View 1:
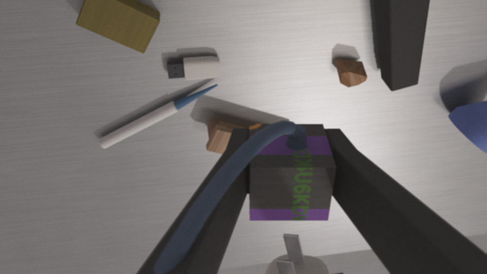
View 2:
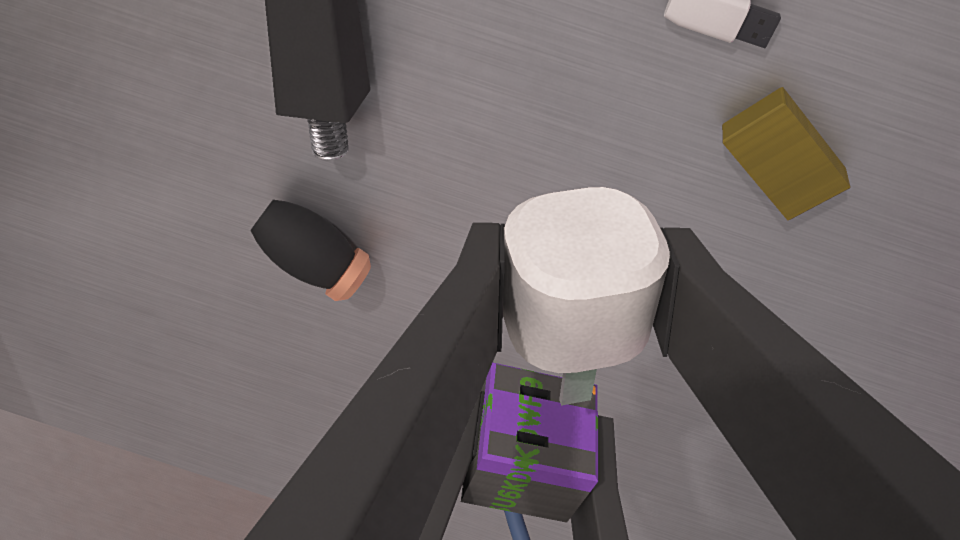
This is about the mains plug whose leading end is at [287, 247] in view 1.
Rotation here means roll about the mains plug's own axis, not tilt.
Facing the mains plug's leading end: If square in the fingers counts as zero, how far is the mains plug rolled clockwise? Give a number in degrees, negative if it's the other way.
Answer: +14
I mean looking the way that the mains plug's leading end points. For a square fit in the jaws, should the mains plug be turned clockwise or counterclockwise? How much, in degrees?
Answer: clockwise, 14 degrees
